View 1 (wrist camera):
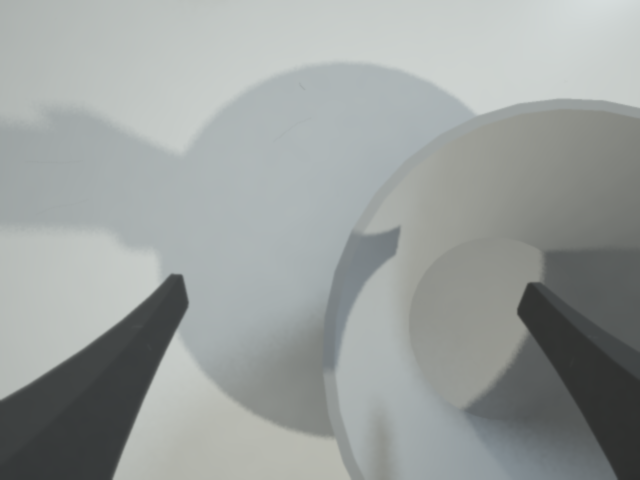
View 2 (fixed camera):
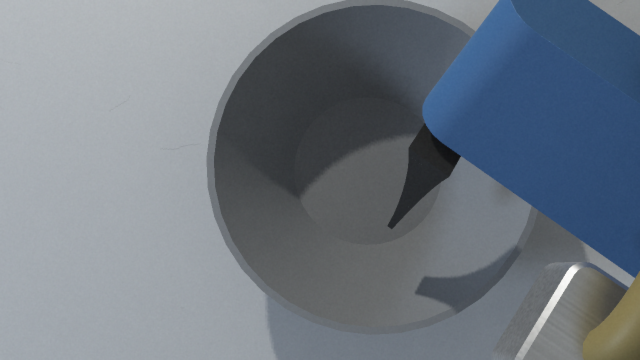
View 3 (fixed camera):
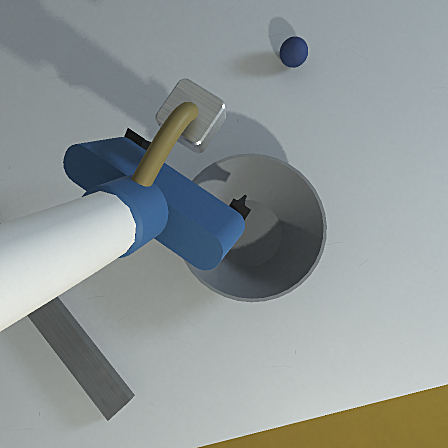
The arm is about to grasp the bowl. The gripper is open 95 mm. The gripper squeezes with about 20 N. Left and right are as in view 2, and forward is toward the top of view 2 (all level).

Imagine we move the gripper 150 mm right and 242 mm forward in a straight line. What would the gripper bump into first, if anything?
Nothing
